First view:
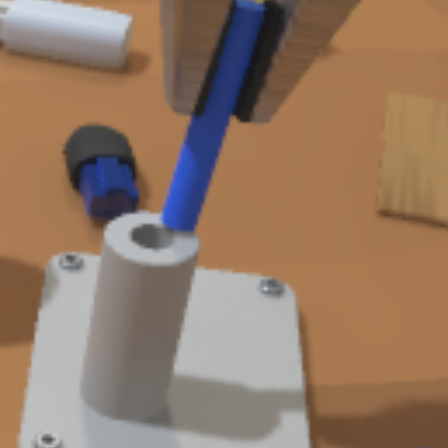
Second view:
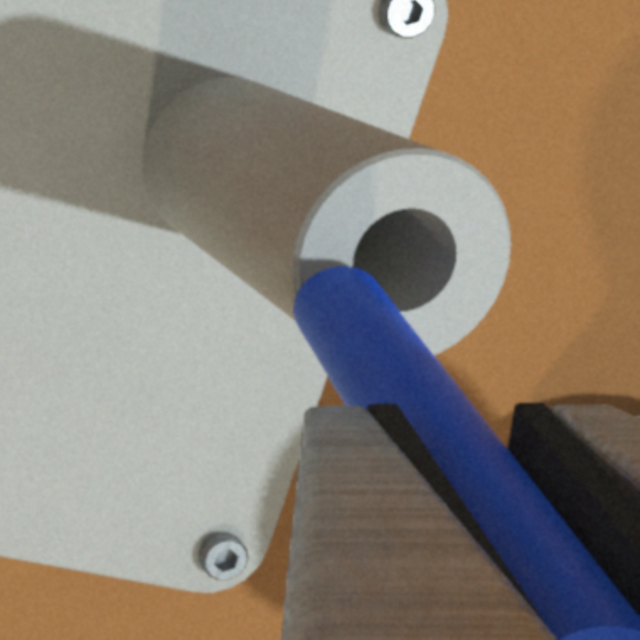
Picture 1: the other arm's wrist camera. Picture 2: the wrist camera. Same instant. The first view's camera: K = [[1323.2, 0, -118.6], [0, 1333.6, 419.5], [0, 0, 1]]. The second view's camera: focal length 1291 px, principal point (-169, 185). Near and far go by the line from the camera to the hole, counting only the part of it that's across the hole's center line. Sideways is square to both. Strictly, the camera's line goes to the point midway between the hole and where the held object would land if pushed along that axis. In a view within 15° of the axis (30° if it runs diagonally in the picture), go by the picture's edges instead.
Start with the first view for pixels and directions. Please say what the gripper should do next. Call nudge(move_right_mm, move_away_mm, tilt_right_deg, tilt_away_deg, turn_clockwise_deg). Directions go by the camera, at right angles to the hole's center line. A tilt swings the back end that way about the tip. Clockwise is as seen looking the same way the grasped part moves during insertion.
nudge(-4.1, -4.9, -5, -10, 0)
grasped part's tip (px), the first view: (178, 223)
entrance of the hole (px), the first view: (152, 236)
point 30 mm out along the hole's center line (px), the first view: (181, 86)
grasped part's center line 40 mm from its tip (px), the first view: (244, 8)
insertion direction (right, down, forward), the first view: [-0.03, 0.76, 0.65]
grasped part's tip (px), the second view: (337, 306)
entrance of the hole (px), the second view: (404, 260)
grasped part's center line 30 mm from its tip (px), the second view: (501, 543)
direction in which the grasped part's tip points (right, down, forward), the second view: [0.06, -0.35, 0.93]
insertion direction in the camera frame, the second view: [-0.08, -0.23, 0.97]
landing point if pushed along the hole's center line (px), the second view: (333, 302)
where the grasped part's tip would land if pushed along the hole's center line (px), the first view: (177, 226)

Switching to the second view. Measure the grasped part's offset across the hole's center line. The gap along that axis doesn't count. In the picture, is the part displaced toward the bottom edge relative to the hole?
Yes
